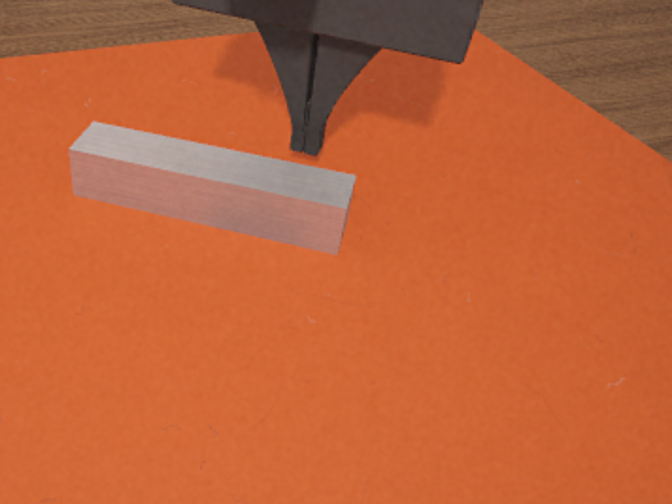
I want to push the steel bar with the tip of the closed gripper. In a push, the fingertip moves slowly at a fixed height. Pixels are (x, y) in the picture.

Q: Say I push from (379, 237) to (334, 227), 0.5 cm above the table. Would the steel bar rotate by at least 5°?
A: No
